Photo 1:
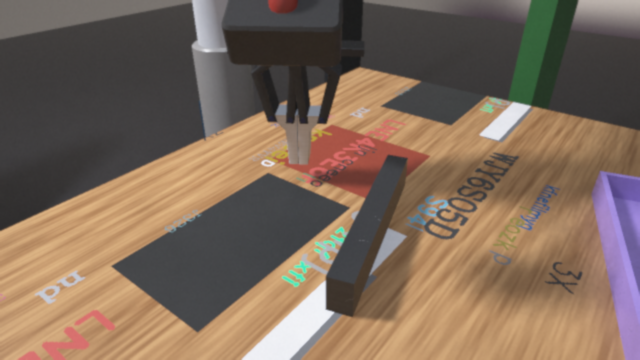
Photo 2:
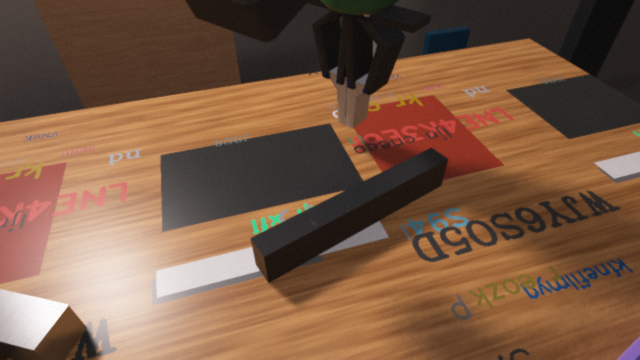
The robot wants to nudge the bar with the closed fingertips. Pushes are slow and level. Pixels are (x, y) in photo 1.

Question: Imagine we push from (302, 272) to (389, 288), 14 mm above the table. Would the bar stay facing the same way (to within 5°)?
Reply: No
